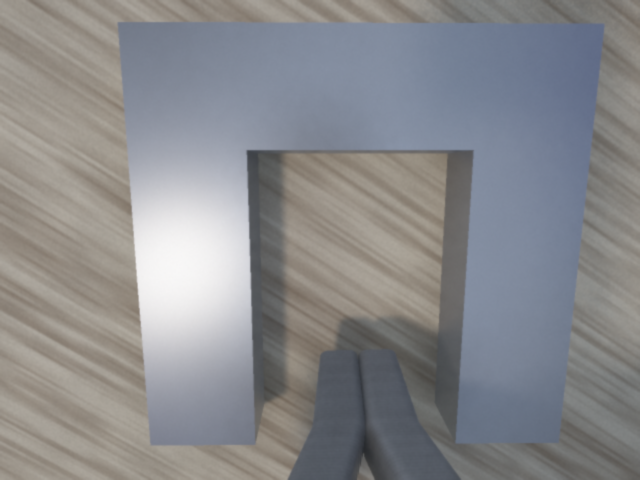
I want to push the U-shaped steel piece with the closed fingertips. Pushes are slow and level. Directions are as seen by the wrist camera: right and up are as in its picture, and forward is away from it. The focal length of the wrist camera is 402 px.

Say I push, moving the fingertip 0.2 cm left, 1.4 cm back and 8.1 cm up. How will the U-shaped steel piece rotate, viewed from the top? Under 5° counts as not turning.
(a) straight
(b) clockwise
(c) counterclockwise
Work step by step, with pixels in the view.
The push goes from (356, 372) to (355, 47).
In the view, it goes mostly up.
The center of mass is at (355, 216).
The push's line passes through the center of mass.
Pushing up, through the center of mass, slides it with almost no turn.
Answer: a

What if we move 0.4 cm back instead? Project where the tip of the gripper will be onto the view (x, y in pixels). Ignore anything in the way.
(358, 377)

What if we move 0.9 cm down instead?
(356, 404)
